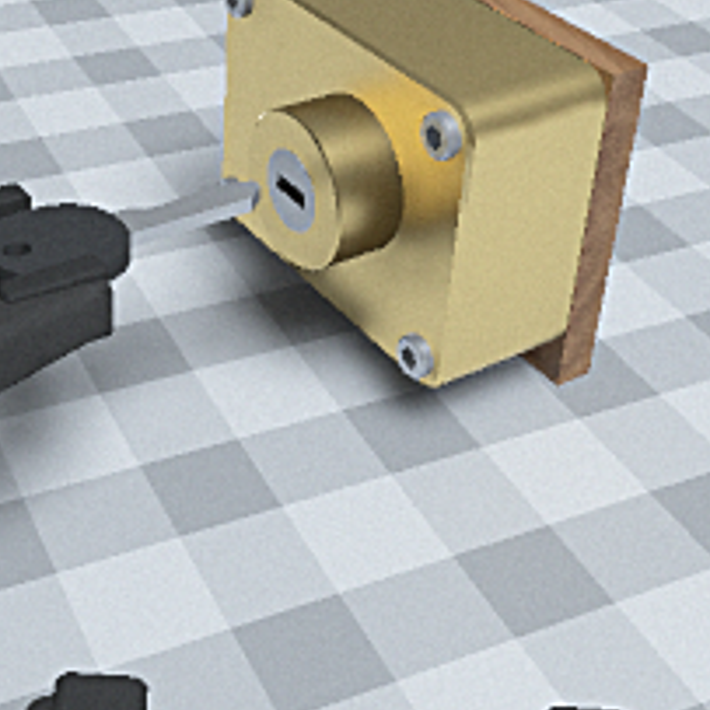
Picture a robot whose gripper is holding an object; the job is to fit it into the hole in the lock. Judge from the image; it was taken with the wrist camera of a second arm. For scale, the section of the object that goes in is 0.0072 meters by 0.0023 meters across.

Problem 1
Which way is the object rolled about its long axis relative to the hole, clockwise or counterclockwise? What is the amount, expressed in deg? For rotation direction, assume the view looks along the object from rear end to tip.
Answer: Unclear from this view: somewhere between 9° clockwise and 25° counterclockwise. A closer look or another angle would help.

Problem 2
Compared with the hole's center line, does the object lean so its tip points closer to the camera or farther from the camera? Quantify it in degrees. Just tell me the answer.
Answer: 0°

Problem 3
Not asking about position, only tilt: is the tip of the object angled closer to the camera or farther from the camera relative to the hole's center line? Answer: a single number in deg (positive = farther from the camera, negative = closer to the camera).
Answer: 0

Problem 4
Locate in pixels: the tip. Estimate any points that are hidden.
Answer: [256, 189]

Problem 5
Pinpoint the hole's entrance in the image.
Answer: [290, 190]

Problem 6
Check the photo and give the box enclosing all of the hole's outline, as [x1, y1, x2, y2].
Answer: [276, 171, 305, 210]

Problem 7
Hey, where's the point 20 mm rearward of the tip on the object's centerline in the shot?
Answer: [138, 224]

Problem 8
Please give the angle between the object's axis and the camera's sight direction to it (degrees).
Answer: 62

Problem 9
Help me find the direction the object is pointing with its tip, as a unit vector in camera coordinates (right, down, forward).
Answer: [0.84, -0.25, 0.48]

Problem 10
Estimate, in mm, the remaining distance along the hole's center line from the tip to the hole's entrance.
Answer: 5.5 mm

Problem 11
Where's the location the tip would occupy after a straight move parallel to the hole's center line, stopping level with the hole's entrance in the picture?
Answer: [287, 180]

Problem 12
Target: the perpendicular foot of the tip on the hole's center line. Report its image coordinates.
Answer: [259, 200]
